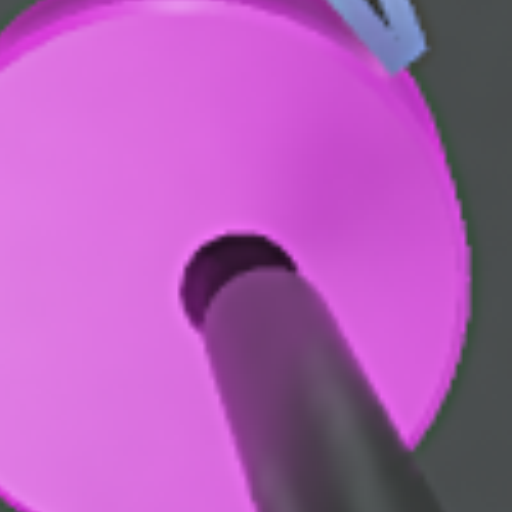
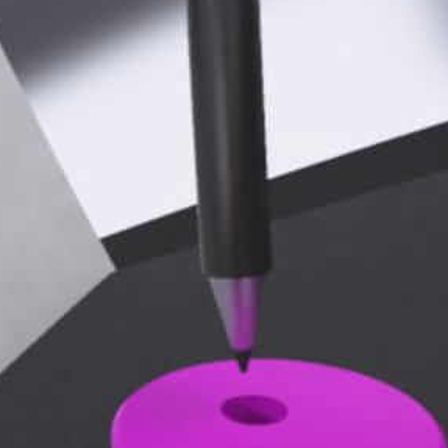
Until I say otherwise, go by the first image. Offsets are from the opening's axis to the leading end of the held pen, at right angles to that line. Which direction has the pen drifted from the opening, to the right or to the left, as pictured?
It has drifted to the right.

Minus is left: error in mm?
0.9 mm

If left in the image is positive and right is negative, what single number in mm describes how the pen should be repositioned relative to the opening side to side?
+0.9 mm

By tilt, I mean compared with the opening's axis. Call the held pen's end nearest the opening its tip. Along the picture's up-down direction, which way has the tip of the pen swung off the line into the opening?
Downward

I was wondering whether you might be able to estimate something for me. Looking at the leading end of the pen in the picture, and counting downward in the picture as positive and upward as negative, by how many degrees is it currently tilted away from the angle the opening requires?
+3°

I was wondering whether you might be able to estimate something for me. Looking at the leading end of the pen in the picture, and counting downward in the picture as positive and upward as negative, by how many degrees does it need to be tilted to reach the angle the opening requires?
-3°

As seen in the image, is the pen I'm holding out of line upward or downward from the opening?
upward

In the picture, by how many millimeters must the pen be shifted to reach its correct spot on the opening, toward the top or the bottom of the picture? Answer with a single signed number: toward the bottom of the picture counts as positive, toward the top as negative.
+1.8 mm

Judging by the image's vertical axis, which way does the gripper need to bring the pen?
Down

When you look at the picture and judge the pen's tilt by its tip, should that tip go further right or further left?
The tip should go further right.

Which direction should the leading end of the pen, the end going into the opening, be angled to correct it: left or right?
right
